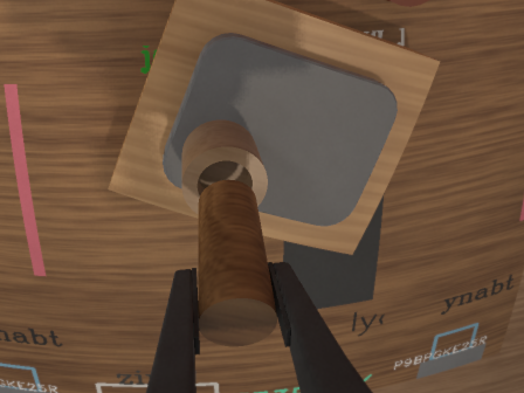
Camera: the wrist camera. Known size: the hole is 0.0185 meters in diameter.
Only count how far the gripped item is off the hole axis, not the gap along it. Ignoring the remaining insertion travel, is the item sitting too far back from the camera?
Yes.
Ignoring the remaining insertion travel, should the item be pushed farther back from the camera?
No.
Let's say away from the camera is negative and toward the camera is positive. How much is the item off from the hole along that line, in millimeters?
-1.4 mm
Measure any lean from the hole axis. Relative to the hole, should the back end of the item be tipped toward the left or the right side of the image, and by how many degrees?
Toward the right side, 3 degrees
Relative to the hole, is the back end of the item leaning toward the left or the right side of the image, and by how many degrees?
Toward the left side, 3 degrees
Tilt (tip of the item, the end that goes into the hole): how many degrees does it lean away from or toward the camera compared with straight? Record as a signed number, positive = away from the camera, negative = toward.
-7°
